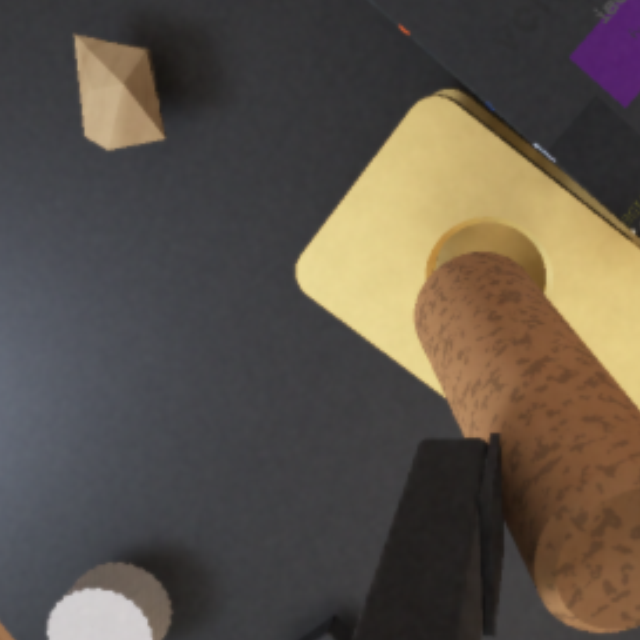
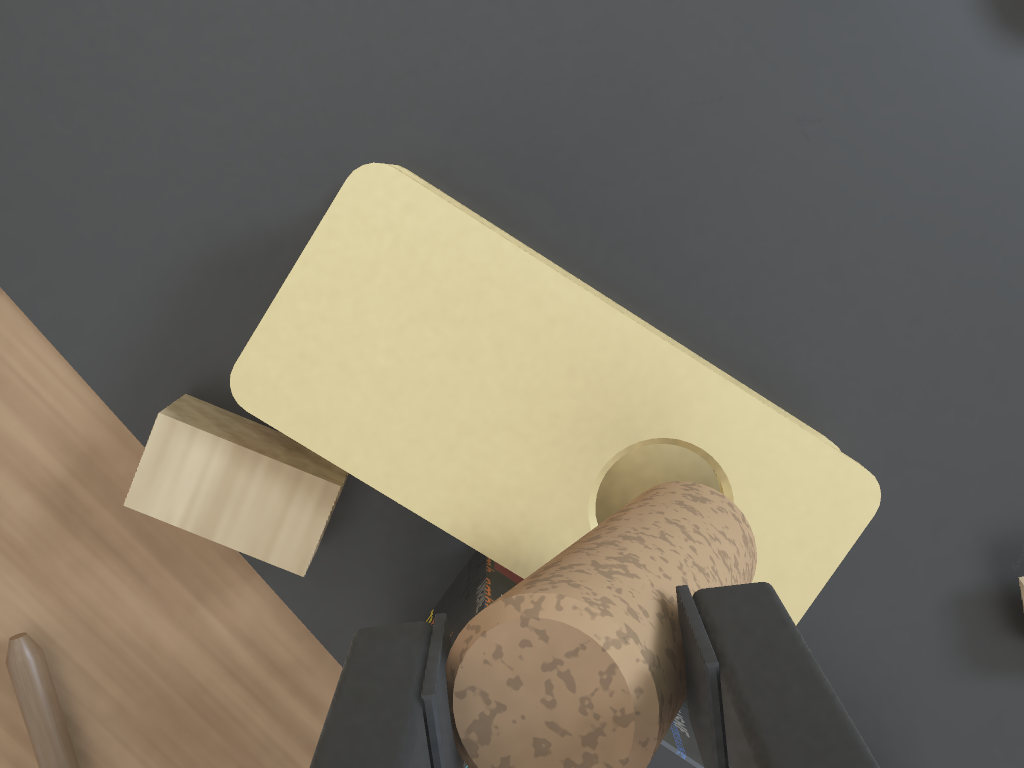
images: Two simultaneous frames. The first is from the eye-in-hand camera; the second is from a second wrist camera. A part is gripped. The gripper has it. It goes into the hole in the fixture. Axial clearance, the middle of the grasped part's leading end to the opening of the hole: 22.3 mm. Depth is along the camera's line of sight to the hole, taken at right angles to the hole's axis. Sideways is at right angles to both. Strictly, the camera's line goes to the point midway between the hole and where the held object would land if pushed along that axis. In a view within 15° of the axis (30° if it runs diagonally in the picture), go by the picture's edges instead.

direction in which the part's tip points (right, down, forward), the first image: [-0.31, -0.32, 0.90]
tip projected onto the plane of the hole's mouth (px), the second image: [666, 511]
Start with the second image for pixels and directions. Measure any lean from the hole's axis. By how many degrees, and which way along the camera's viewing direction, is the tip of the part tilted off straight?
14° away from the camera
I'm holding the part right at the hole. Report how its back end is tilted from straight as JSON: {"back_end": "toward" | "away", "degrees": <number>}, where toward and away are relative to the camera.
{"back_end": "toward", "degrees": 14}
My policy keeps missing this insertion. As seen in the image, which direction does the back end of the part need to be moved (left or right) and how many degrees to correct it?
Right, 15 degrees
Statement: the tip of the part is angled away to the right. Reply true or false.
true
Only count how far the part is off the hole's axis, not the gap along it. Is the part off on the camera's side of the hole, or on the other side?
the other side
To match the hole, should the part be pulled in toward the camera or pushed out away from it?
Pulled in
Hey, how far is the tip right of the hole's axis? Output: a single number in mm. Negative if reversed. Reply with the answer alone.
1
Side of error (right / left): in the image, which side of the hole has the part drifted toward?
Right
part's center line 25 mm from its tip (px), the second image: [653, 586]
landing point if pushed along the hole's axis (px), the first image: [484, 277]
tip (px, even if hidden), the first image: [474, 307]
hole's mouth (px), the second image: [661, 509]
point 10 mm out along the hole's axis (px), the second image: [669, 525]
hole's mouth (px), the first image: [489, 280]
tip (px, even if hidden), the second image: [686, 549]
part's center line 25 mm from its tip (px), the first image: [511, 366]
